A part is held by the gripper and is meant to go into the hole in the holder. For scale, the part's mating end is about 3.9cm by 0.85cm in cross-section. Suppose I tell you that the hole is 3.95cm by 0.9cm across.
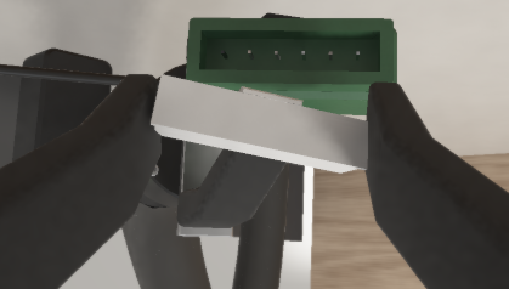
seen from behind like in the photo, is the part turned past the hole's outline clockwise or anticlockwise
clockwise
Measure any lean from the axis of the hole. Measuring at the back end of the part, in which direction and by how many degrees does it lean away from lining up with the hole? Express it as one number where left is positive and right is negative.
-17°
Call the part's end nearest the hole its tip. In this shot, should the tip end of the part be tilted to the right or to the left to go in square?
It should be tilted to the right.
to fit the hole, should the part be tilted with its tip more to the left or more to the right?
right
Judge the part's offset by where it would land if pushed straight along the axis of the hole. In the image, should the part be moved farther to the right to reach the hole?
Yes
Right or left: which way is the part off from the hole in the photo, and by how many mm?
Left, 7 mm
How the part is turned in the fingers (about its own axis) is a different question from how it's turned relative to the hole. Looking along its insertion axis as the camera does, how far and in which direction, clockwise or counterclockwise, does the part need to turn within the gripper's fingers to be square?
It needs to turn 9° counterclockwise in the fingers.
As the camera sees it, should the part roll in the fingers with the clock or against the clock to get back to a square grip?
against the clock
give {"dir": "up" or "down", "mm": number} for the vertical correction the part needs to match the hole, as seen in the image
{"dir": "up", "mm": 19}
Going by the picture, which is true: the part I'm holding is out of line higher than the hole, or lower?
lower
